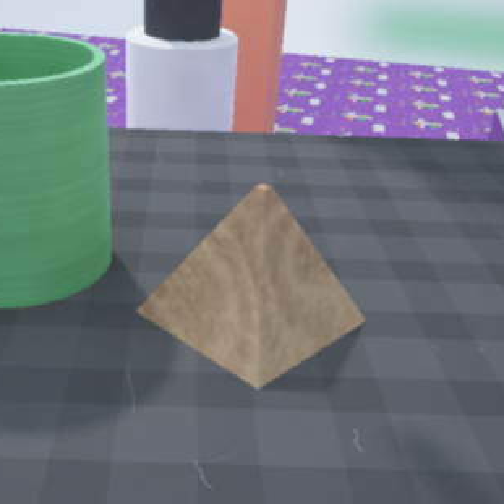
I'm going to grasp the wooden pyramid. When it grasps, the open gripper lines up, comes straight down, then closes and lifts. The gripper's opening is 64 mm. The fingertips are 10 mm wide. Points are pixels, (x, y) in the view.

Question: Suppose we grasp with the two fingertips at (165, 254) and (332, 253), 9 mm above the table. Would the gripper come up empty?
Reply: Yes.
